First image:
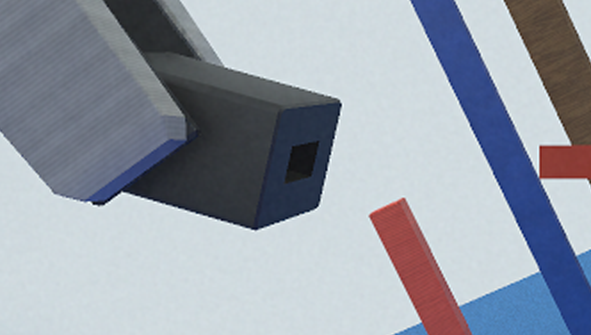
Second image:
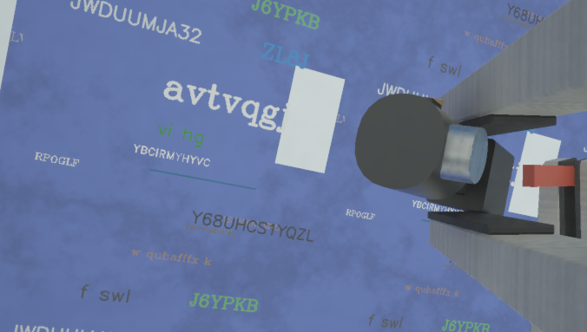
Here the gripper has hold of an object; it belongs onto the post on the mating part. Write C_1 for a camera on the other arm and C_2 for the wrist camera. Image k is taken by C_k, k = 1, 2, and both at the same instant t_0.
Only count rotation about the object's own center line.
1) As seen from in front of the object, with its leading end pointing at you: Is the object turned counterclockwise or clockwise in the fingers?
counterclockwise

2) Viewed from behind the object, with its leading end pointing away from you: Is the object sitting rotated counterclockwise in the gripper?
no
